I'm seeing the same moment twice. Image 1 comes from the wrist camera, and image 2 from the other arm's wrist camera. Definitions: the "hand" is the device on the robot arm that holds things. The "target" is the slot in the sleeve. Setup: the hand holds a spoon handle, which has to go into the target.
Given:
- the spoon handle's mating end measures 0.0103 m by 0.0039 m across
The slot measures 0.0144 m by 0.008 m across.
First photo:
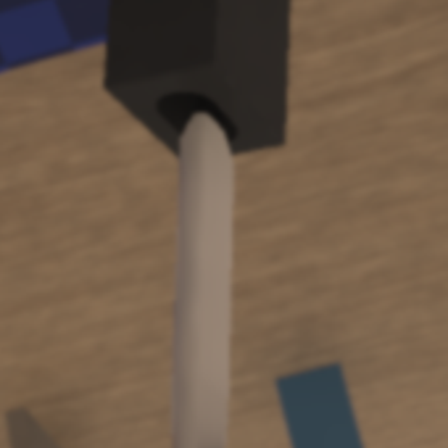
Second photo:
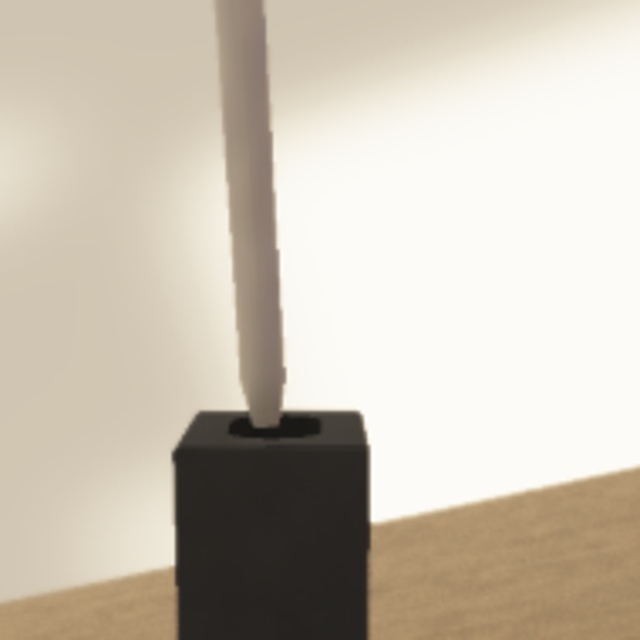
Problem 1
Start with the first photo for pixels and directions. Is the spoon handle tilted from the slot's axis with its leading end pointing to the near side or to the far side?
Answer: far side
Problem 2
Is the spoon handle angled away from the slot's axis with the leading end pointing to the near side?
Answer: no
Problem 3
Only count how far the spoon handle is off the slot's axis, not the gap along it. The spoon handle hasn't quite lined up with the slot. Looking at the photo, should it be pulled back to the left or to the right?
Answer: It should be pulled back to the left.
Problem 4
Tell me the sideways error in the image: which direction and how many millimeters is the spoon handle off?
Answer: Right, 1.4 mm
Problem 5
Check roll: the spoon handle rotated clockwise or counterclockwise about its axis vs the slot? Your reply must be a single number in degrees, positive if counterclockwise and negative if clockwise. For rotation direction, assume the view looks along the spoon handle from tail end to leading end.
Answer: +2
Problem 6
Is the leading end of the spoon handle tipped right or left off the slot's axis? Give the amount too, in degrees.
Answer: 1 deg left
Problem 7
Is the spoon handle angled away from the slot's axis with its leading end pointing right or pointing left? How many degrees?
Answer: 1 deg left
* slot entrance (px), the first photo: (197, 119)
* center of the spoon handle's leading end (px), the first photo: (208, 125)
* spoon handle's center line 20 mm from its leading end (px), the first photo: (204, 263)
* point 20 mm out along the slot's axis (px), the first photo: (189, 262)
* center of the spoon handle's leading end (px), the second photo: (266, 420)
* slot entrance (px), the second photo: (275, 426)
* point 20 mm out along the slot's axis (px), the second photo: (273, 184)
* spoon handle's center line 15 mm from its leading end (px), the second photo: (255, 243)
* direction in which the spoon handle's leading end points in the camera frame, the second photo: [0.07, 0.94, 0.33]
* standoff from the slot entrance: 0.3 mm
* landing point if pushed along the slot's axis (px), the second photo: (266, 424)
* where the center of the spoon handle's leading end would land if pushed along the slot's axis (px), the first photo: (208, 123)
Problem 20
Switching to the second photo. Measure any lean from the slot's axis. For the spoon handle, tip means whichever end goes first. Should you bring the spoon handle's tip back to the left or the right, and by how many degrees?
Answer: The left, 3°
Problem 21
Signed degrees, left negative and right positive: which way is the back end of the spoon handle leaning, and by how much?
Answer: -3°
